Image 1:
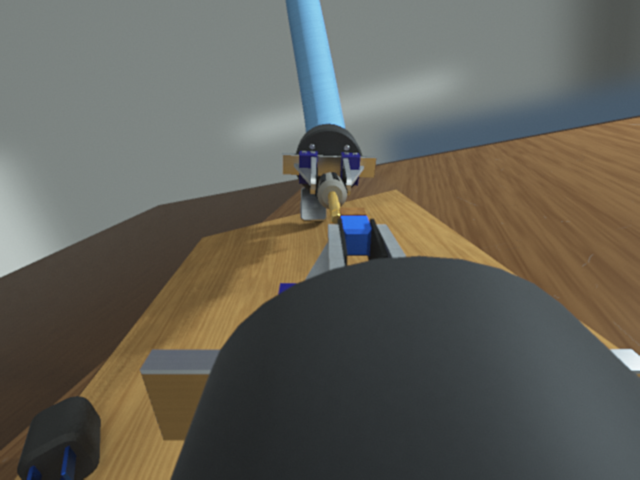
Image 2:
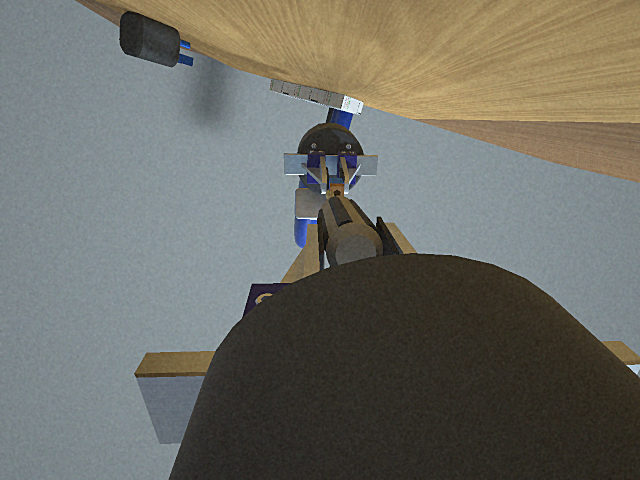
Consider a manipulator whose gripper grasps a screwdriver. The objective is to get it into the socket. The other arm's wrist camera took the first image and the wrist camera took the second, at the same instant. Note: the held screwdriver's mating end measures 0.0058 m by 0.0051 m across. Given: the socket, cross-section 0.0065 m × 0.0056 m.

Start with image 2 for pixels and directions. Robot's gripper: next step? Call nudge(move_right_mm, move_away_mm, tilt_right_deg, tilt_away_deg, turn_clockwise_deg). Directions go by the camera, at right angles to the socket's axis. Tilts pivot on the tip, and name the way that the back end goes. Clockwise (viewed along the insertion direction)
nudge(5.9, 2.0, -3, 10, 12)
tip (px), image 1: (337, 220)
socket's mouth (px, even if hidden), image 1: (351, 219)
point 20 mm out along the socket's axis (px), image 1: (347, 204)
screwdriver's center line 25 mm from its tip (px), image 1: (335, 209)
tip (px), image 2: (328, 193)
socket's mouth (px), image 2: (337, 193)
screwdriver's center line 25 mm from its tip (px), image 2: (331, 198)
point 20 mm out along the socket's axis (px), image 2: (339, 202)
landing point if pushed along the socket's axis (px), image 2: (328, 192)
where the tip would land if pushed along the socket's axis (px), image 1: (337, 221)
